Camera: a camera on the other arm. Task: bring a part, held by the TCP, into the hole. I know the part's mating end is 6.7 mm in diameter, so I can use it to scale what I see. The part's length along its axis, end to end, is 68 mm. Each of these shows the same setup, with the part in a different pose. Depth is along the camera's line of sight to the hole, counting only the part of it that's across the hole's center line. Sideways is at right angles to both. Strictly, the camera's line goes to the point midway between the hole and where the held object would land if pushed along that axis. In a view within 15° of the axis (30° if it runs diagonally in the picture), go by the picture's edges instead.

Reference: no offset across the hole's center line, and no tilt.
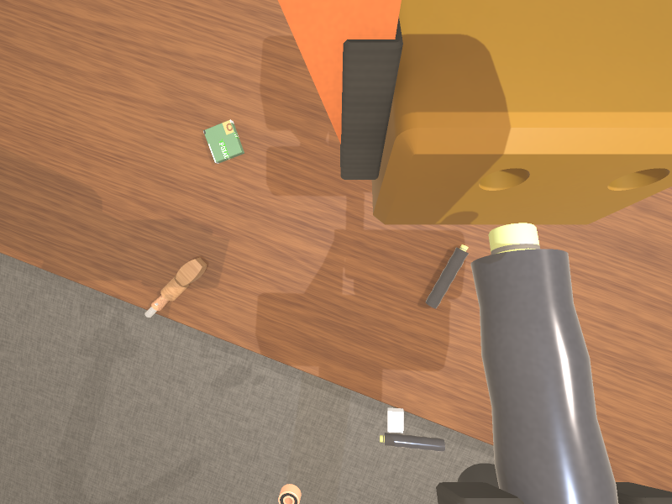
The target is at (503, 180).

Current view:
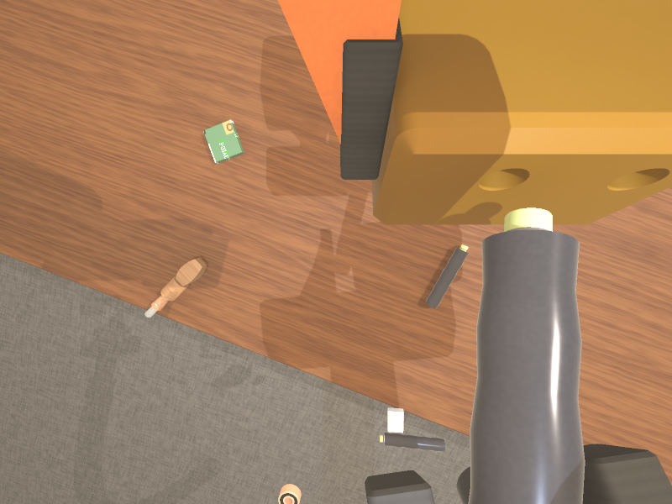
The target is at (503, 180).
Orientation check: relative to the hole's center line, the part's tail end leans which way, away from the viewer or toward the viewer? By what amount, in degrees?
toward, 5.7°
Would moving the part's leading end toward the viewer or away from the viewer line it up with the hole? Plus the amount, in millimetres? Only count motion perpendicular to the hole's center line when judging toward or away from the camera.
toward, 2.1 mm

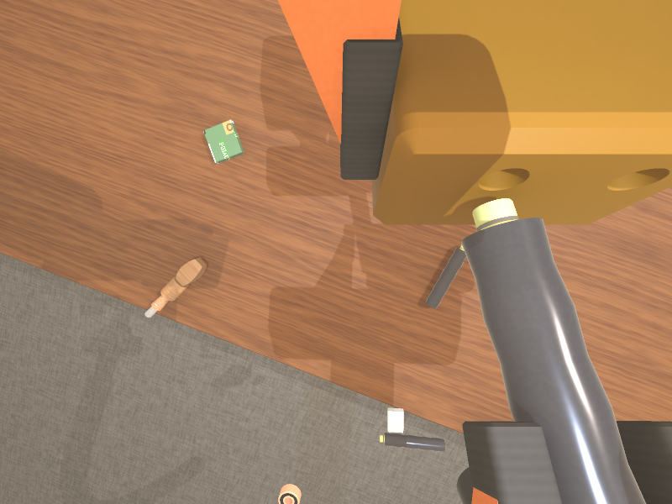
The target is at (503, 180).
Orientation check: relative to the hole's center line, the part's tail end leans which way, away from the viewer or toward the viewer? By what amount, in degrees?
away, 5.4°
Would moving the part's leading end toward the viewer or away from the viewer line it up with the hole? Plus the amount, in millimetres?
toward, 3.9 mm

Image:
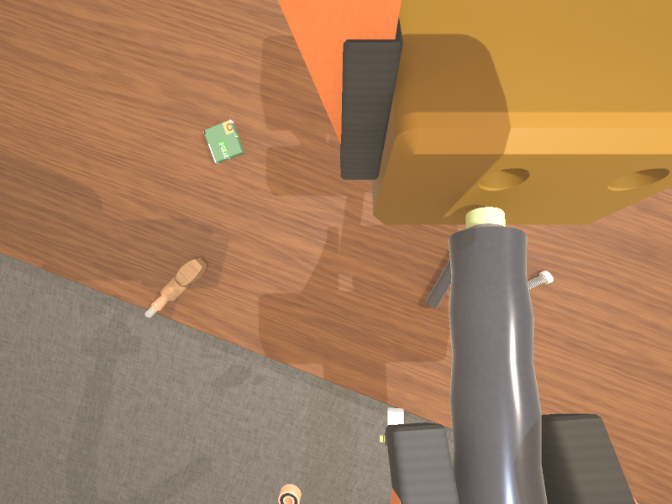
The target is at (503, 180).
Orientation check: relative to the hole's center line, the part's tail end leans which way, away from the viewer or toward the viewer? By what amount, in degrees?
toward, 2.7°
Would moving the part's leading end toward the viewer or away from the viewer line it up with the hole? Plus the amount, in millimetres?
toward, 7.3 mm

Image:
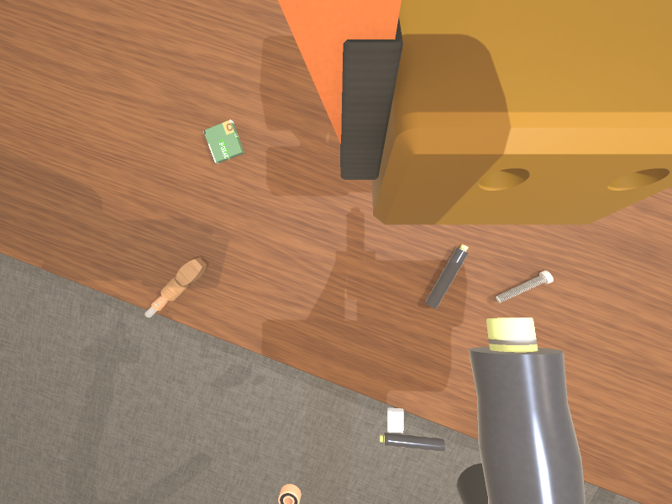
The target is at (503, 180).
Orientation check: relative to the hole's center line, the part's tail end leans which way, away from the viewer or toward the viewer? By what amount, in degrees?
away, 3.5°
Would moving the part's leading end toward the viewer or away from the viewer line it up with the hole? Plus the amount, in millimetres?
toward, 4.0 mm

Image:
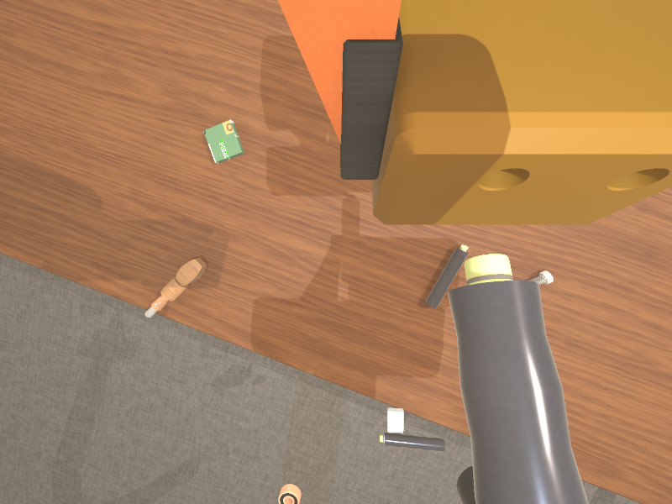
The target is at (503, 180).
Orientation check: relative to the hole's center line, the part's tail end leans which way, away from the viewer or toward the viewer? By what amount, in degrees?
toward, 2.0°
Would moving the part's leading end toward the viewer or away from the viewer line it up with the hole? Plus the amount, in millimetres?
toward, 0.8 mm

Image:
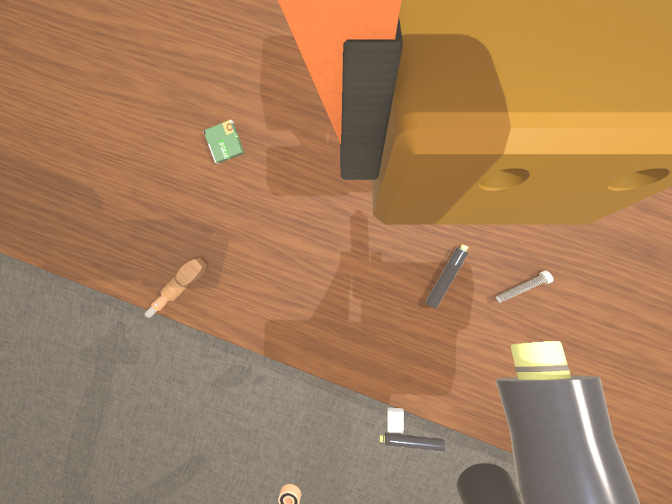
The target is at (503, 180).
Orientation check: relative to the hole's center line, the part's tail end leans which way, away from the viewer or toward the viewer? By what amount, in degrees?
toward, 2.4°
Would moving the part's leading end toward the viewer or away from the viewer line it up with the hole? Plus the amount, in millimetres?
toward, 3.6 mm
